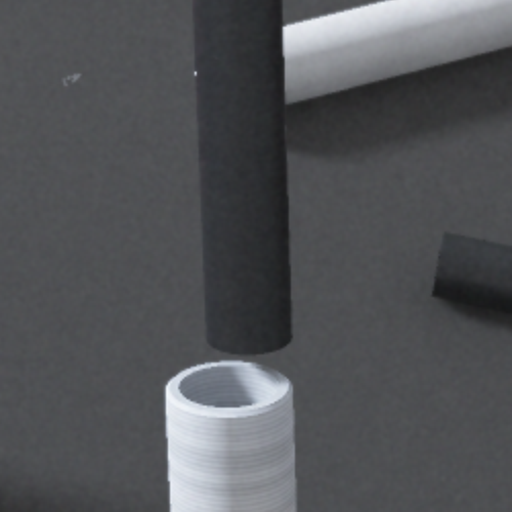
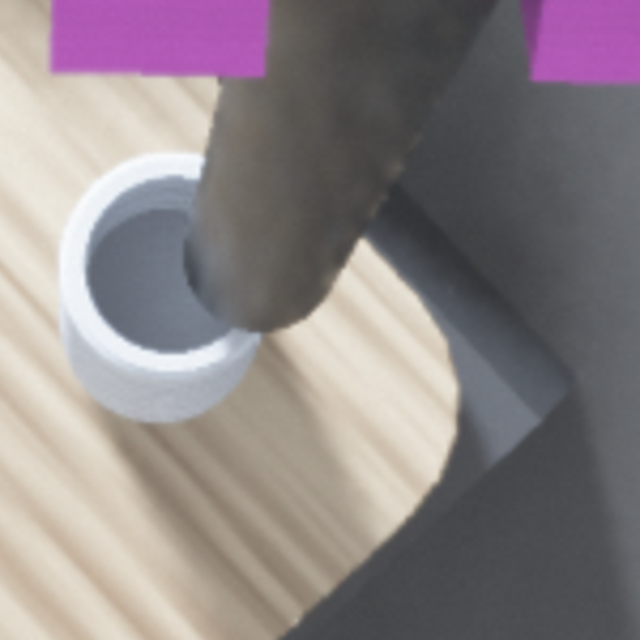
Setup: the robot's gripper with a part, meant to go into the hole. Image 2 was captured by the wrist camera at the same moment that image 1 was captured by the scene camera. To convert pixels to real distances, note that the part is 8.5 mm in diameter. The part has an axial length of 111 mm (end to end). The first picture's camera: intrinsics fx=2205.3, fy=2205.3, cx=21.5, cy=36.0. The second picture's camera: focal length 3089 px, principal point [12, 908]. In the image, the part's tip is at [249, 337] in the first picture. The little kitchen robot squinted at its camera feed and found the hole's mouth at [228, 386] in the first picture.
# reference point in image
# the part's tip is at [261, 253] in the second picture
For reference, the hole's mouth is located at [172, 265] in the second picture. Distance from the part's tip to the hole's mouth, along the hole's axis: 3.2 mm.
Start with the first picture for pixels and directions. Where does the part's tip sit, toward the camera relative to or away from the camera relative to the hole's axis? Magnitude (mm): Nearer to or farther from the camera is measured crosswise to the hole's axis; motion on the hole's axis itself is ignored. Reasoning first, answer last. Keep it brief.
Tip at [249, 337], hole at [228, 386]
Gap along the axis ≈ 3.2 mm
Pushed straight in, it lands at [250, 367]
Its miss has a component of 17.9 px away from the camera
Scale that way ≈ 4.29 px/mm
Offset = 17.9 / 4.29 = 4.2 mm
Answer: Away, 4.2 mm

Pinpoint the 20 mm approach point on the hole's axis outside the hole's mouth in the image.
[221, 191]

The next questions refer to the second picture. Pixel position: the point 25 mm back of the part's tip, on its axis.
[296, 165]

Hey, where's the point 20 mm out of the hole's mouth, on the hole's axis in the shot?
[186, 200]

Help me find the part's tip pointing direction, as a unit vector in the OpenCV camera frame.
[0.02, -0.05, 1.00]

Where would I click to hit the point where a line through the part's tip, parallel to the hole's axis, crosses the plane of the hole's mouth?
[257, 263]

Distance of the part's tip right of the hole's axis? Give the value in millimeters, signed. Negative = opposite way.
4.7
